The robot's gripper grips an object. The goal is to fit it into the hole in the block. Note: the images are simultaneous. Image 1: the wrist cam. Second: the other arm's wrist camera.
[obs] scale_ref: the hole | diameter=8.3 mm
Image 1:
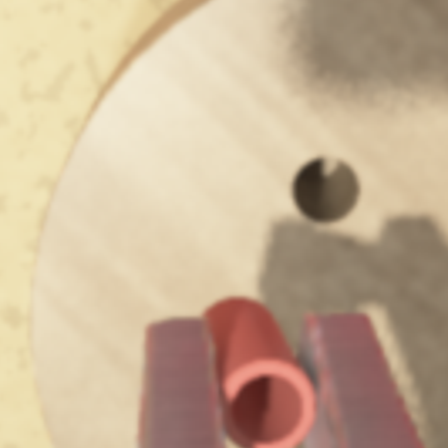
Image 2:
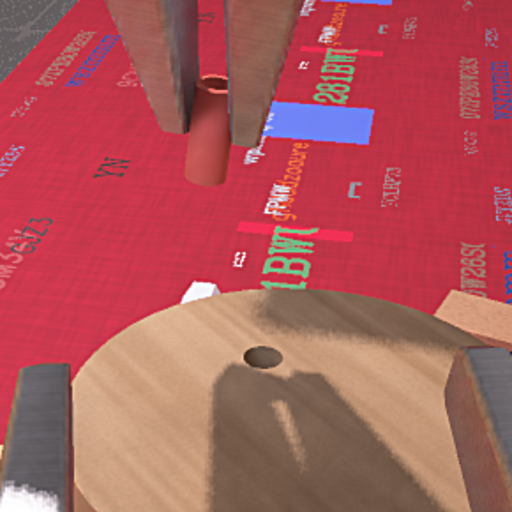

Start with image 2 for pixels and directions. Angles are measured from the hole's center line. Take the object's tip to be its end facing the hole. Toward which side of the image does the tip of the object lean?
Left
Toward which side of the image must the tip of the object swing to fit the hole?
Right
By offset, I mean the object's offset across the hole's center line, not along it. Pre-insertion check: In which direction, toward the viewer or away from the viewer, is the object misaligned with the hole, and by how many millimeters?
Toward the viewer, 3.2 mm
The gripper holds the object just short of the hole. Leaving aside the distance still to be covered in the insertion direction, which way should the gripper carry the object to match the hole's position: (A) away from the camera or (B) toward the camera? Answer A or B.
A
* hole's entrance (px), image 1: [325, 190]
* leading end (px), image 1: [236, 337]
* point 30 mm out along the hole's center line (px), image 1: [348, 249]
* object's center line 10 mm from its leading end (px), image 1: [251, 372]
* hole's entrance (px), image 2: [263, 357]
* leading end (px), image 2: [205, 176]
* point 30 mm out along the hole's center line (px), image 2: [267, 229]
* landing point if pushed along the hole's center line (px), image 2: [203, 364]
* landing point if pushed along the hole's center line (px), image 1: [229, 233]
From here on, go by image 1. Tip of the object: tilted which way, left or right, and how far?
6° to the left
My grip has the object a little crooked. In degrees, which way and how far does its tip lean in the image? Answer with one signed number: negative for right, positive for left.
6°
